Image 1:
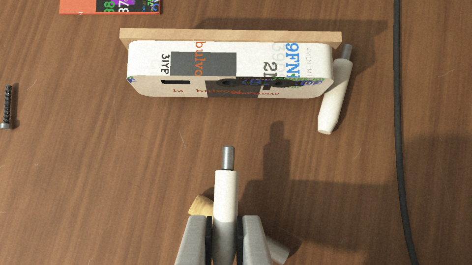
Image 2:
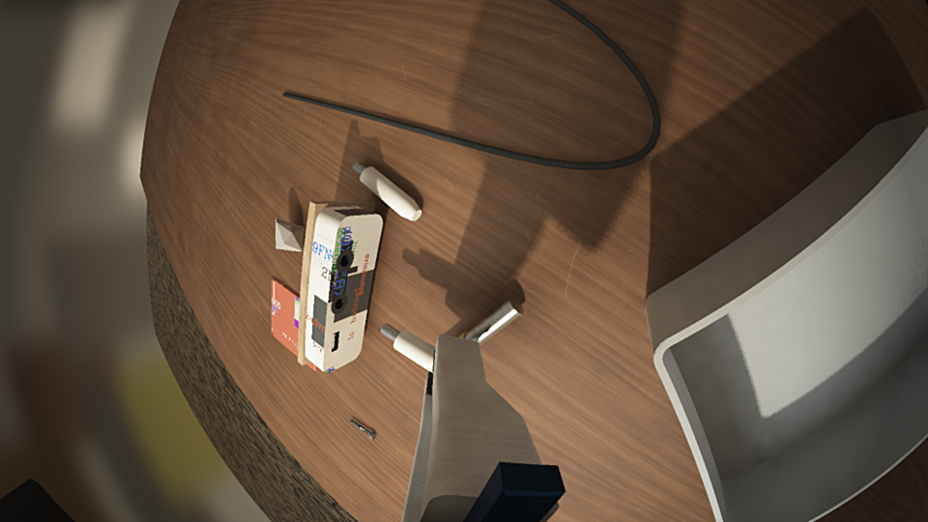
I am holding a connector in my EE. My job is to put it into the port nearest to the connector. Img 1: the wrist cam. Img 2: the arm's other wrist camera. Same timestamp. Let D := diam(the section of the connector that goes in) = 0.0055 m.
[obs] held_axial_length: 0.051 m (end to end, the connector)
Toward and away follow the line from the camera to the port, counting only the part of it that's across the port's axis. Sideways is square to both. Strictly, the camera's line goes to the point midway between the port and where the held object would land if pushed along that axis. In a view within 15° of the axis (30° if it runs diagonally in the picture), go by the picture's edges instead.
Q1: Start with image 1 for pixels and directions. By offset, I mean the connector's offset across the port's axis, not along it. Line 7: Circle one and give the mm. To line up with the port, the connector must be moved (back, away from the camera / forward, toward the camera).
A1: Forward, toward the camera, 2.6 mm

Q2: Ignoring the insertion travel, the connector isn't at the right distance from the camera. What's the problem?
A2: It's too far from the camera.

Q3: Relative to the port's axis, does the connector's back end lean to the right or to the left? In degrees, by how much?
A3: left, 2°

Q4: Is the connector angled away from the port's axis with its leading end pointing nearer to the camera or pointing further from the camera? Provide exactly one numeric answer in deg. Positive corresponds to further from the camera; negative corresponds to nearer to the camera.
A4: 1

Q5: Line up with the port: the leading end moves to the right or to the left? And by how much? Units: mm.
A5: 0.0 mm
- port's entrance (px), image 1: (229, 82)
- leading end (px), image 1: (228, 145)
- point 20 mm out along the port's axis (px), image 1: (228, 127)
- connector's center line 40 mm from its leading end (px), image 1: (224, 242)
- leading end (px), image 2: (383, 327)
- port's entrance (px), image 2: (339, 303)
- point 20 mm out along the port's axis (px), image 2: (367, 321)
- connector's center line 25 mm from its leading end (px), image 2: (425, 354)
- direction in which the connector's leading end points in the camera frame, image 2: [-0.83, -0.40, 0.38]
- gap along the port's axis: 27.8 mm
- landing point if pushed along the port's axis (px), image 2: (343, 302)
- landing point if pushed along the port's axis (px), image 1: (229, 84)

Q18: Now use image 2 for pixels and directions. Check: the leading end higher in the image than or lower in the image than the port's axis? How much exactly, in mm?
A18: higher, 1.6 mm

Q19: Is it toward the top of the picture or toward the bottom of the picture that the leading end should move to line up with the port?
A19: down

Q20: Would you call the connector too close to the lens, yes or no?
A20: No
